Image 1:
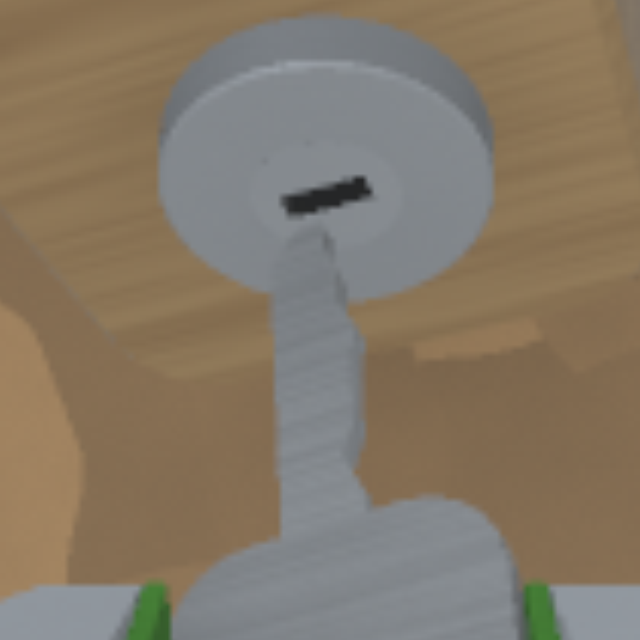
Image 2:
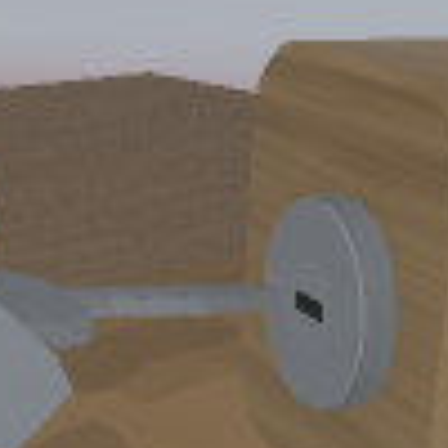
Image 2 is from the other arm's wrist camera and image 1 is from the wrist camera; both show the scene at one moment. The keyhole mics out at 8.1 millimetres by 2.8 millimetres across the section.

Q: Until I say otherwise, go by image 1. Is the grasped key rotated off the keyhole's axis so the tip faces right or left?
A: left
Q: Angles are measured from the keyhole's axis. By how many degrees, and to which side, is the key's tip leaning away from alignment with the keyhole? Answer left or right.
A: 4 degrees, left
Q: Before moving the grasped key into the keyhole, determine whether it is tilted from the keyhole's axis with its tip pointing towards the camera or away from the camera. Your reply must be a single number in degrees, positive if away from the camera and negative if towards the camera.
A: +6
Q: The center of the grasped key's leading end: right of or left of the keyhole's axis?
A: left
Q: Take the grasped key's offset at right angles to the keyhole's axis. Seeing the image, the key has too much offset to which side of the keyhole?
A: The left
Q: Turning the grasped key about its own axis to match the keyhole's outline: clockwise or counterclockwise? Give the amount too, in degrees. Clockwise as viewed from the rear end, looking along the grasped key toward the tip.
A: 2° clockwise
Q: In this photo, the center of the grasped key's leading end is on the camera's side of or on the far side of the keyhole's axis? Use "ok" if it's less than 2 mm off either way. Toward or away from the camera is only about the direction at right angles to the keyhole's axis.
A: ok
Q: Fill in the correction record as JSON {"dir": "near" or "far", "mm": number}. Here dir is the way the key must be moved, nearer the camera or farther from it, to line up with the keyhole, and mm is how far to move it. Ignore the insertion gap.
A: {"dir": "far", "mm": 1}
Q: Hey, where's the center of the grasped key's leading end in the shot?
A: (314, 235)
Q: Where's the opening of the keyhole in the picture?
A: (326, 197)
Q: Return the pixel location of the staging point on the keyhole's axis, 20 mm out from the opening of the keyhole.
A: (323, 382)
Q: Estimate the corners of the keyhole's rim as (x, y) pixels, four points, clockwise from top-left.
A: (278, 197), (363, 175), (374, 196), (290, 218)
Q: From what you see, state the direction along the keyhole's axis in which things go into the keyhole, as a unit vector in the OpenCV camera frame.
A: [0.00, -0.91, 0.41]
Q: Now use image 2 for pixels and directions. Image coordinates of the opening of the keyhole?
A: (309, 306)
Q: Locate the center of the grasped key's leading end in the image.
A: (273, 297)
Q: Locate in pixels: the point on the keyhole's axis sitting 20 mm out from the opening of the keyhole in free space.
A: (180, 318)
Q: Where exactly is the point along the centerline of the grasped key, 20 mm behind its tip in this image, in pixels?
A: (148, 301)
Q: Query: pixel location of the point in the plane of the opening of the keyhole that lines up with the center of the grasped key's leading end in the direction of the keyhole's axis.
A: (308, 293)
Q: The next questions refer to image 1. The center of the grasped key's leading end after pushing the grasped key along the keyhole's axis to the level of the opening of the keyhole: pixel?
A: (315, 185)
